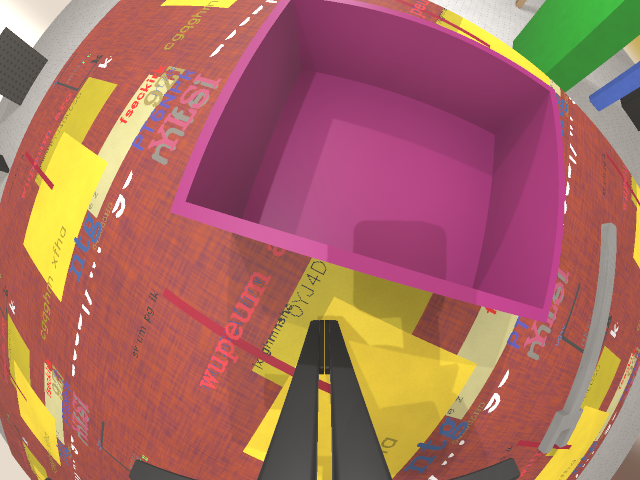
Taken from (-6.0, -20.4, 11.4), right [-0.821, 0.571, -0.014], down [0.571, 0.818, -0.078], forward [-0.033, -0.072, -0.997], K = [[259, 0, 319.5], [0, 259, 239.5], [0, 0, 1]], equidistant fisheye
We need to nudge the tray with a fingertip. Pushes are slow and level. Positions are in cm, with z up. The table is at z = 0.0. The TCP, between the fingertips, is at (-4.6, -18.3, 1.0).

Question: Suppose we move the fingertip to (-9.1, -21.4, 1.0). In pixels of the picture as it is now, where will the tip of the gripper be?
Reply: (370, 199)

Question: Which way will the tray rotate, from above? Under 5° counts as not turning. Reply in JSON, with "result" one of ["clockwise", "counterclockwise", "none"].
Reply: {"result": "none"}

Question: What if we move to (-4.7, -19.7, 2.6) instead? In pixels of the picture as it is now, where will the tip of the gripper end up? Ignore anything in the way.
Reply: (305, 300)

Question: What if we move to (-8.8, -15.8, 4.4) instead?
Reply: (478, 326)

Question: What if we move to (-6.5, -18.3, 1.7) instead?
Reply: (365, 299)
